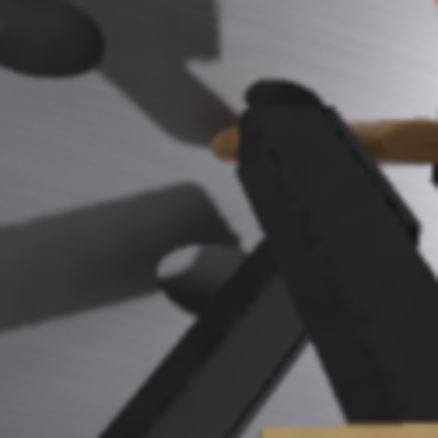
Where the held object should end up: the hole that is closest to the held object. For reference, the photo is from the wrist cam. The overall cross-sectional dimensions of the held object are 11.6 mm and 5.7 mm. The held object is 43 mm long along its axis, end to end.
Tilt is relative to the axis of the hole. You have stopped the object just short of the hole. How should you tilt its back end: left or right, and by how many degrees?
Left, 17.0°
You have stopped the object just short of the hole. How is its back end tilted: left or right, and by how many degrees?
Right, 17.0°
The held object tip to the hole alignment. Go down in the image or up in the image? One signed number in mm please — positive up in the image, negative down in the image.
5.4
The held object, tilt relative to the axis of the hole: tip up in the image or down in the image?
Down
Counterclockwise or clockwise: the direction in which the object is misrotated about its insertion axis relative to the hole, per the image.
counterclockwise
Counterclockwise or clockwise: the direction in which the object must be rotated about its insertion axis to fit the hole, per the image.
clockwise
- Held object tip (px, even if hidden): (243, 146)
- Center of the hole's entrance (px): (285, 104)
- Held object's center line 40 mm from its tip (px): (407, 142)
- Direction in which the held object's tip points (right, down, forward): [-0.33, 0.06, 0.94]
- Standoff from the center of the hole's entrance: 4.4 mm
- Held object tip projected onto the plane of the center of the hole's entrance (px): (237, 140)
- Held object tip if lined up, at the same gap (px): (293, 109)
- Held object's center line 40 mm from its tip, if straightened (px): (317, 216)
